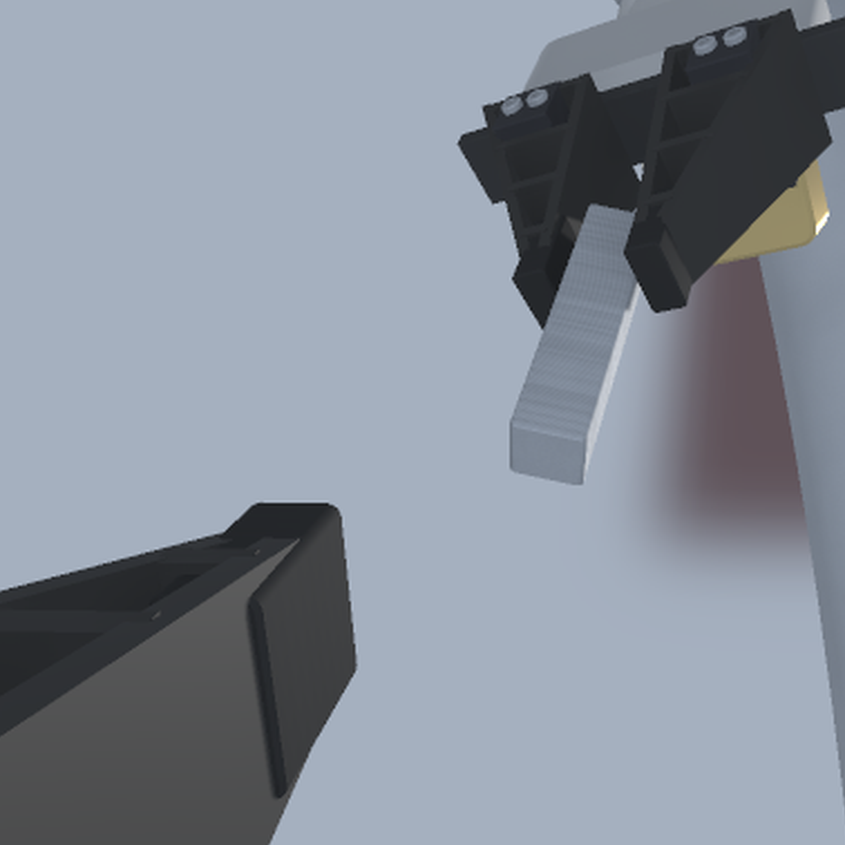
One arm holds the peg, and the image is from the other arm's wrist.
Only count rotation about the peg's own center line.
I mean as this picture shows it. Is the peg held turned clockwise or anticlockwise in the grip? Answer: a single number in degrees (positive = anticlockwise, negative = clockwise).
-29
